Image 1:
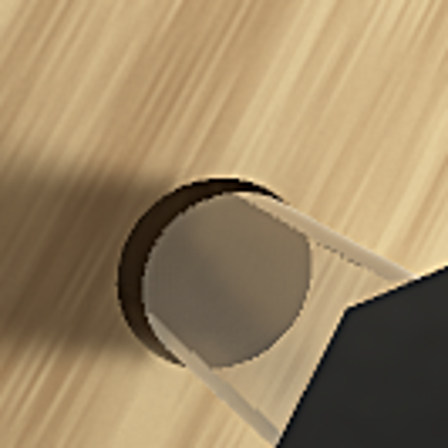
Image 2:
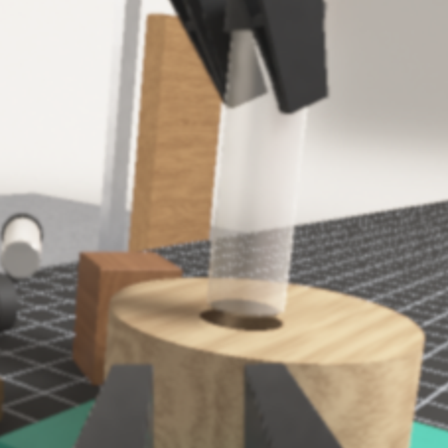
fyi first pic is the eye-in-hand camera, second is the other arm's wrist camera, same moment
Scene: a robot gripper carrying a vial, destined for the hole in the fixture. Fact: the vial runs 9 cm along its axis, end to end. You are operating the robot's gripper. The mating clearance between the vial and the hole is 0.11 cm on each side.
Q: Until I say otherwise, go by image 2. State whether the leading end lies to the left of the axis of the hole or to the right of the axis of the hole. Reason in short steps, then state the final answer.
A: Leading end at [245, 307], hole at [241, 319]
Gap along the axis ≈ 3.6 mm
Pushed straight in, it lands at [243, 319]
Its miss has a component of 2.5 px to the right
Scale that way ≈ 3.34 px/mm
Offset = 2.5 / 3.34 = 0.7 mm
So: Right

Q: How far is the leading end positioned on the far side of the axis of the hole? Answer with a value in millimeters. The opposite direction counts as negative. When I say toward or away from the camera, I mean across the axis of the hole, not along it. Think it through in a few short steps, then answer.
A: Image 2: leading end at [245, 307], hole at [241, 319]
Image 1: leading end at [232, 281], hole at [216, 275]
Let g be the gap along the axis, d the offset away from image 2's camera, and s the offset to the right in image 2
s ≈ 0.8 mm
In image 2 it looks 3.5 mm out along the axis: 0.97 g + 0.25 d = 3.5
In image 1 it looks -0.6 mm across the axis (down is positive): -0.77 d - 0.63 s = -0.6
Solving: g = 3.6 mm, d = 0.1 mm
So: +0.1
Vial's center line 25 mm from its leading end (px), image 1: [315, 341]
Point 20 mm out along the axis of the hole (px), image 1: [278, 320]
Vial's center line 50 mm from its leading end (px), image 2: [262, 140]
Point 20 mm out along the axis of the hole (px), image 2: [247, 254]
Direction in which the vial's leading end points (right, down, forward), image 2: [-0.08, 0.98, 0.17]
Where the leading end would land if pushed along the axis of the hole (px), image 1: [222, 273]

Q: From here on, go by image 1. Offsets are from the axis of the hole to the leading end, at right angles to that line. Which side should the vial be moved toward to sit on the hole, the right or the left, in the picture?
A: left

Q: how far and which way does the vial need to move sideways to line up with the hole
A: 0.8 mm left

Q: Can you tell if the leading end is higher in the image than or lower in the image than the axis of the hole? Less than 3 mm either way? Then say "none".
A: none
